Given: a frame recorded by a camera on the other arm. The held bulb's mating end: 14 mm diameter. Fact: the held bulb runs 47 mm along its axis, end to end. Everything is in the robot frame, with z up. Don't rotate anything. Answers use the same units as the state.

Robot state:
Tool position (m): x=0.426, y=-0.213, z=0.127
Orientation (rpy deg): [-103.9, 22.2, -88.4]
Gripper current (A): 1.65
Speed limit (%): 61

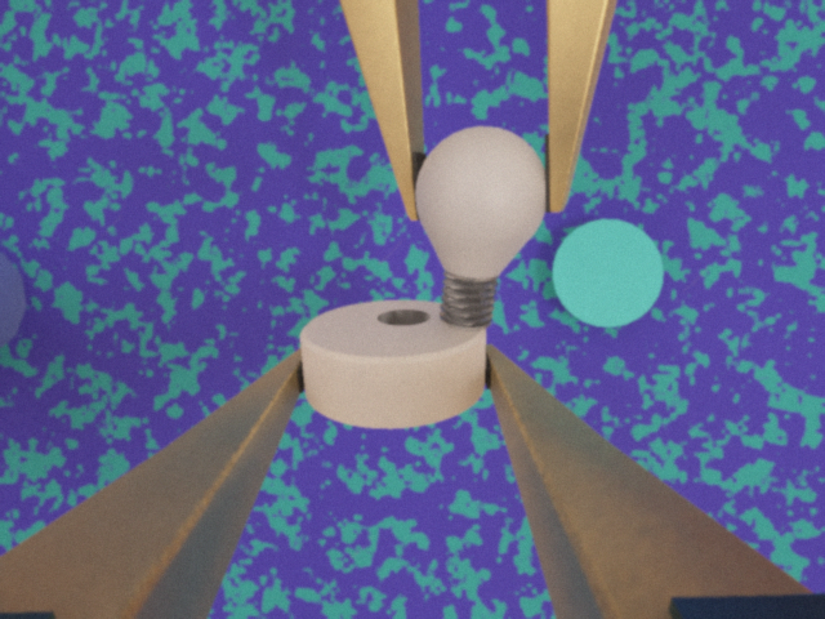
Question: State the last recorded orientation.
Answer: [-103.9, 22.2, -88.4]
